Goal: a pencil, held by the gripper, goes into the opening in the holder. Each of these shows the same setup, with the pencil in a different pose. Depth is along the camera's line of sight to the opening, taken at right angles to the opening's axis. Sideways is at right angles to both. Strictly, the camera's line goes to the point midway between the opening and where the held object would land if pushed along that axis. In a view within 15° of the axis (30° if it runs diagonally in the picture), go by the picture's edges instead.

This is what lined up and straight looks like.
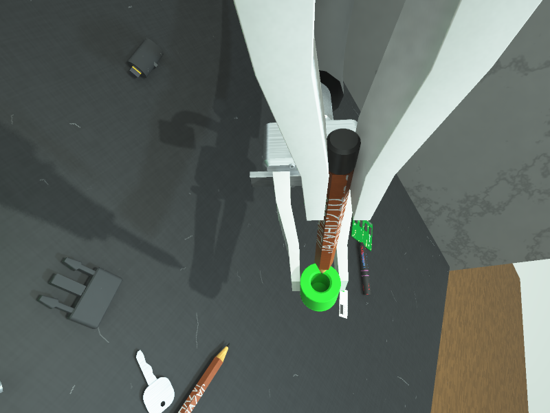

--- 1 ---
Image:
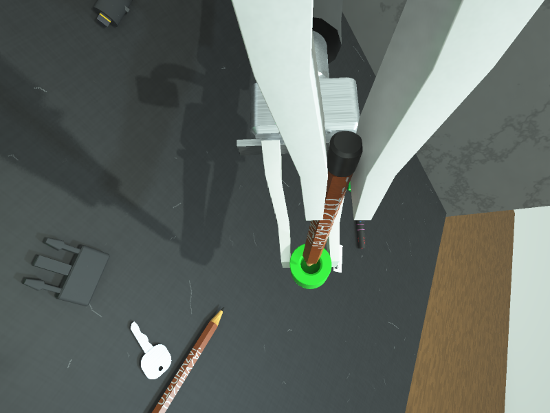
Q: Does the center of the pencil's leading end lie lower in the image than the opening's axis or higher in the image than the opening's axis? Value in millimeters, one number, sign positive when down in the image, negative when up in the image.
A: 2
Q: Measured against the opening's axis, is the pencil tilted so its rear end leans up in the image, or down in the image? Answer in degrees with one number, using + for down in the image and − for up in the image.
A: -8
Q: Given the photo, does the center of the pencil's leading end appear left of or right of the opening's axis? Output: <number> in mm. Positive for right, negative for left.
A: -2
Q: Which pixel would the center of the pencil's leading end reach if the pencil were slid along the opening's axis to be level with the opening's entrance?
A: (308, 267)

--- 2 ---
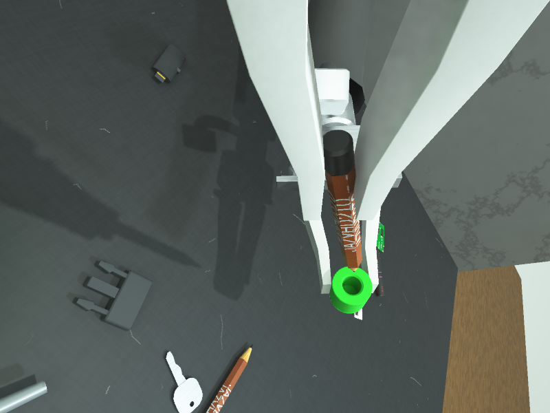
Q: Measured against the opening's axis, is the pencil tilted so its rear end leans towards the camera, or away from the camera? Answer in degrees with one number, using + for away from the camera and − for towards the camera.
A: -5
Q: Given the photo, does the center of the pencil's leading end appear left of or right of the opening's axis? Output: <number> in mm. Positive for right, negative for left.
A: -2
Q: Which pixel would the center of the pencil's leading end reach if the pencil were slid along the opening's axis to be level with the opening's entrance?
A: (348, 284)

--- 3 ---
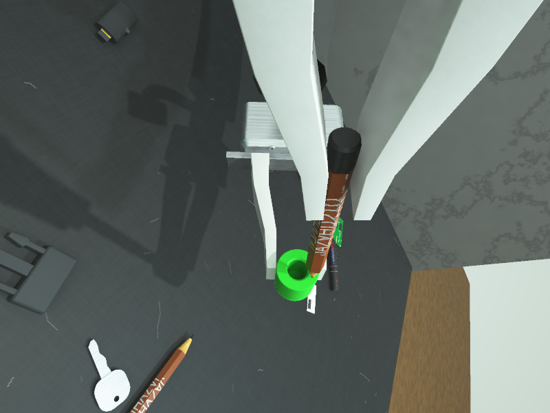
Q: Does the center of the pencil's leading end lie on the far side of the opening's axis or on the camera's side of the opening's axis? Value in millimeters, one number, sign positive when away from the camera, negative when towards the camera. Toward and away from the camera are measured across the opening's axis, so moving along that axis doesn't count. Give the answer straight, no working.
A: -2
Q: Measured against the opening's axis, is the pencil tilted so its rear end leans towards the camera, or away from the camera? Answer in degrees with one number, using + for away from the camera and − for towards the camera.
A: 0
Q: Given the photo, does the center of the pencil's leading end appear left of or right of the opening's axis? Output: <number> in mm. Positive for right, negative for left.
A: 10
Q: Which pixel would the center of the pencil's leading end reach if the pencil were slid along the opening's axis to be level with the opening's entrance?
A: (311, 277)

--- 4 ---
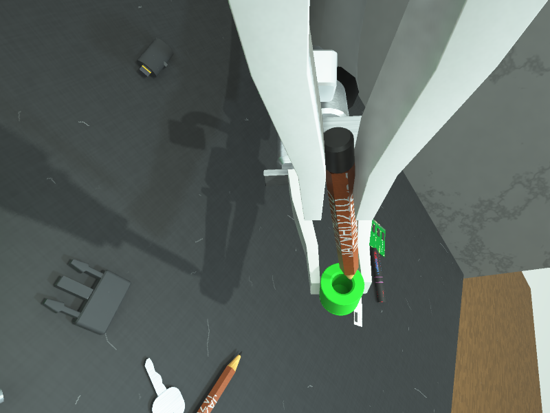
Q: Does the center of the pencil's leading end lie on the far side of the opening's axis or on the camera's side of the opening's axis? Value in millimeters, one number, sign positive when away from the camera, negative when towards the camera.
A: 2
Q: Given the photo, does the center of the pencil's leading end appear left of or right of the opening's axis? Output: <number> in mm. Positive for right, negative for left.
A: 4
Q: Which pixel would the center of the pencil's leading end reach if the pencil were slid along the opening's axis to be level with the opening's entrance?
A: (349, 282)

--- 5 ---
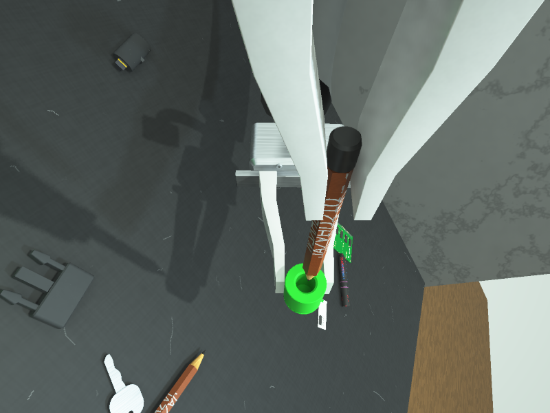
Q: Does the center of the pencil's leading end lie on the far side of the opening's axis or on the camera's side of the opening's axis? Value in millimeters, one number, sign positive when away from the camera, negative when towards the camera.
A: -2
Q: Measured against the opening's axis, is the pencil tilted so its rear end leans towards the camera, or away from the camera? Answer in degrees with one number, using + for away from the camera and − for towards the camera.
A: 0
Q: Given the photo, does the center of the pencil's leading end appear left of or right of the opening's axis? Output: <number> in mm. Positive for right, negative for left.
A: 1
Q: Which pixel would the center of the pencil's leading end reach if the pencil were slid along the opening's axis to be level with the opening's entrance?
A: (306, 286)

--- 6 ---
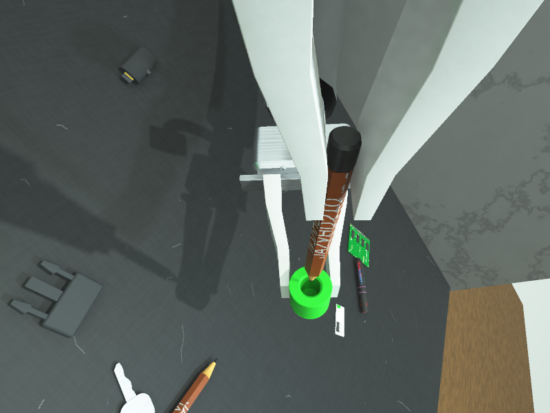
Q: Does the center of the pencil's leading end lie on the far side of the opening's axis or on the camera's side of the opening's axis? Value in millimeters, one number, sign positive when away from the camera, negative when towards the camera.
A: 1
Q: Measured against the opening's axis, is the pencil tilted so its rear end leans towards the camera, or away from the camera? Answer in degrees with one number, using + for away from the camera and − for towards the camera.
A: -1
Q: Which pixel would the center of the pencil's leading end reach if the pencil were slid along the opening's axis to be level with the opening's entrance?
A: (310, 284)

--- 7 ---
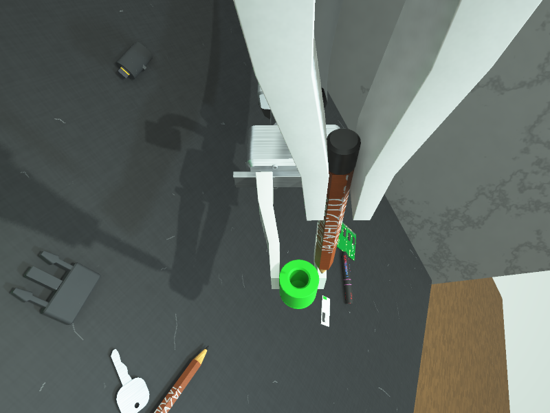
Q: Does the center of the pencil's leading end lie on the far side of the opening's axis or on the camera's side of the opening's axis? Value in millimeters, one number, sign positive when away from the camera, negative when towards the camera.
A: -1
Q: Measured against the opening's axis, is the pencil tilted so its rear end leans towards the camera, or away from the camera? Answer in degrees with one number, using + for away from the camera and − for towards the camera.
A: -3
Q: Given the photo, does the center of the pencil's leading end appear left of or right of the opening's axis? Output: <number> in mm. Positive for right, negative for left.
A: 14
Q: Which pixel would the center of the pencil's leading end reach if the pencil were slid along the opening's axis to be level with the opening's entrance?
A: (319, 283)
